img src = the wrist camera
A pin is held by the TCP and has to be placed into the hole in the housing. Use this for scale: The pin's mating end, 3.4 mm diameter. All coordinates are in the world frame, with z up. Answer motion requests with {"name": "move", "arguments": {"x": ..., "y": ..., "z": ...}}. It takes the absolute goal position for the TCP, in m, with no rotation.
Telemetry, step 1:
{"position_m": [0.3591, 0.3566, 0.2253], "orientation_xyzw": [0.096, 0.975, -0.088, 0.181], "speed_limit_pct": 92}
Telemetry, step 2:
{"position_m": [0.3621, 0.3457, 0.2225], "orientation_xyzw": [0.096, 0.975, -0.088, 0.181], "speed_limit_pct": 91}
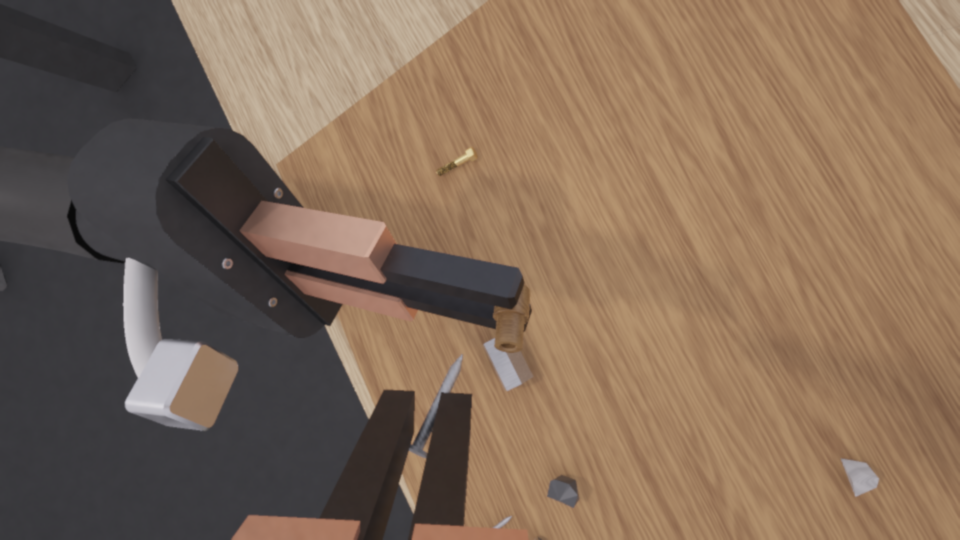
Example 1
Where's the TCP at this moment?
[0.3621, 0.3457, 0.2225]
